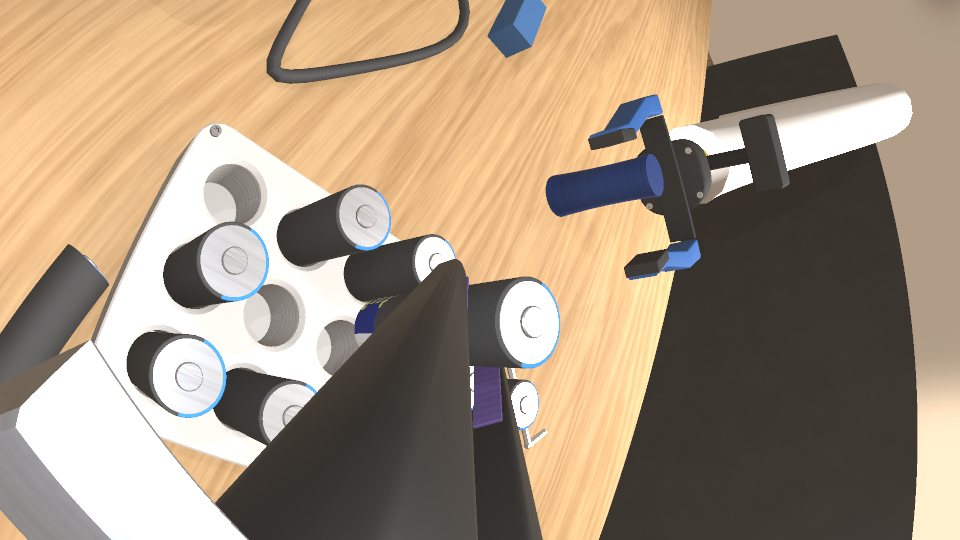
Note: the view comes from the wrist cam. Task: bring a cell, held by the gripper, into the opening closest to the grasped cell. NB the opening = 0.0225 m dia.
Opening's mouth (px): (343, 348)
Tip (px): (381, 329)
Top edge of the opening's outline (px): (344, 319)
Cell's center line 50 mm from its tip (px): (475, 325)
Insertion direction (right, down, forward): [-0.73, 0.10, 0.68]
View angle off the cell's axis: 28°
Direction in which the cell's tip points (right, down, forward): [-0.64, 0.12, 0.76]
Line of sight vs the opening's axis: 31°
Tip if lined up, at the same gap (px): (389, 350)
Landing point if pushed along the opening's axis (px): (336, 330)
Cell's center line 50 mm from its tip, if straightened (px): (493, 327)

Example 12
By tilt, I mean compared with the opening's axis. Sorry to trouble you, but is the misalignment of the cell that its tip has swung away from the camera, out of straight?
Yes

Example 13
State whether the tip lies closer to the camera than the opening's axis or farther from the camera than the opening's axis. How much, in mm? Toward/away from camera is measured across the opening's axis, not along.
Closer, 3.4 mm

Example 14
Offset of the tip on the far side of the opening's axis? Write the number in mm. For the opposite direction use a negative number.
-3.4

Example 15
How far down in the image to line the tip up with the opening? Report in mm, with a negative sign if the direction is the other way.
7.2
